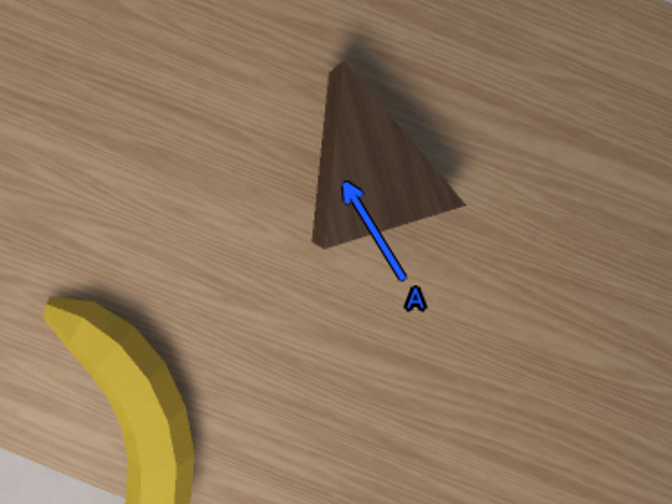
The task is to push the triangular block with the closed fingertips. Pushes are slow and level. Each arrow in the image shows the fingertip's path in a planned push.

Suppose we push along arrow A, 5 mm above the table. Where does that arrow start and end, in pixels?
From [402, 277] to [345, 185]

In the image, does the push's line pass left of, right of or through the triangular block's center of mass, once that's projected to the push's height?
Left of it

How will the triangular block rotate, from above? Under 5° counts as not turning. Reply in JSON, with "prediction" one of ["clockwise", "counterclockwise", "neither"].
{"prediction": "clockwise"}
